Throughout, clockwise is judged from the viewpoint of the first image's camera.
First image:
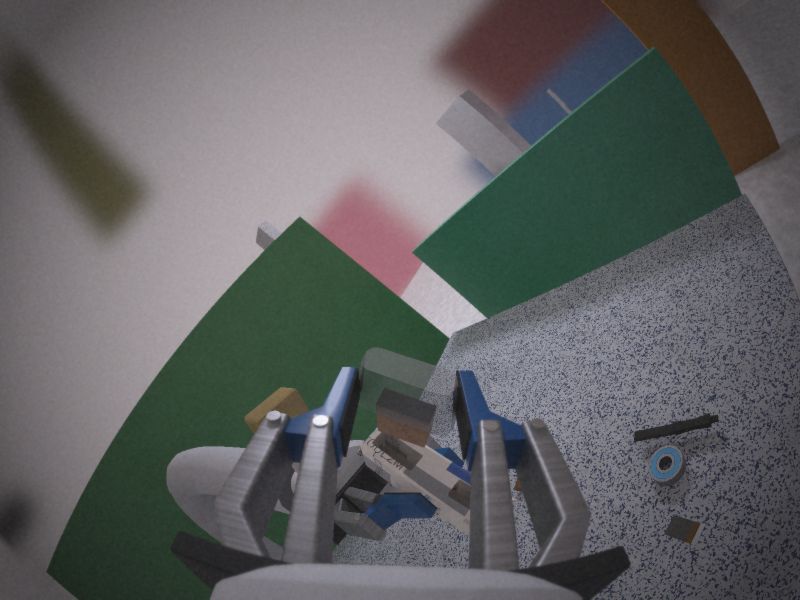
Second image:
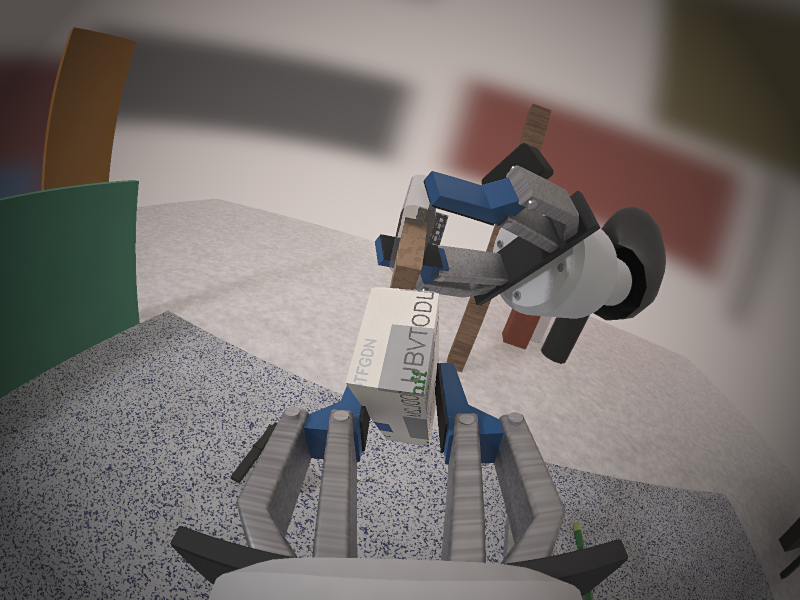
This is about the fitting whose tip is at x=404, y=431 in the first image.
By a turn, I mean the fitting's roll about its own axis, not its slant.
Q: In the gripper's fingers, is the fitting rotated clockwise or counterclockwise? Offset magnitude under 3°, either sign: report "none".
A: clockwise
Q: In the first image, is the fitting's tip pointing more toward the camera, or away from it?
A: away
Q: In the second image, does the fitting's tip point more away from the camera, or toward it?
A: toward
